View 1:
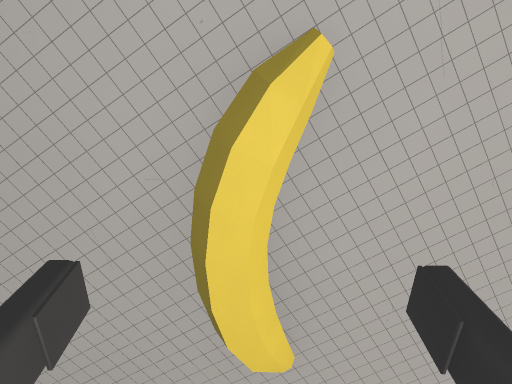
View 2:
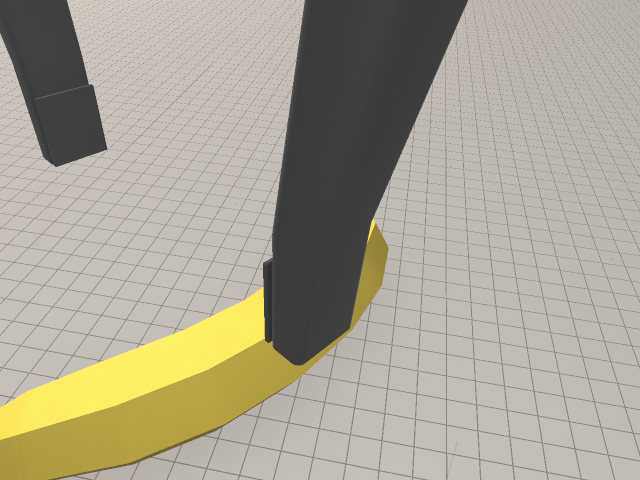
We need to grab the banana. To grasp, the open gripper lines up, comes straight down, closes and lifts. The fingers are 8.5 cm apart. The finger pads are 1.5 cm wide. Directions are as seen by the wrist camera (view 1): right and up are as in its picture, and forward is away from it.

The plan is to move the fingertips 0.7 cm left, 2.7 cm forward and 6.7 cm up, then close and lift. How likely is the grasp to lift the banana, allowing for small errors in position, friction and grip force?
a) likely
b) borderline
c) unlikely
b

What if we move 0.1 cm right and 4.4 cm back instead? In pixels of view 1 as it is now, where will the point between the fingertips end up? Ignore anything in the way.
(247, 378)

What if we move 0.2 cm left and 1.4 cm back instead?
(238, 305)

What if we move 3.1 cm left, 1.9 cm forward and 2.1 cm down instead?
(151, 336)

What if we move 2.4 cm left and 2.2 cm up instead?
(158, 201)

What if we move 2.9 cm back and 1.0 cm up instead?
(246, 274)

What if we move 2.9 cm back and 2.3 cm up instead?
(246, 201)

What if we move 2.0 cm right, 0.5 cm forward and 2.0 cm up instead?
(321, 209)
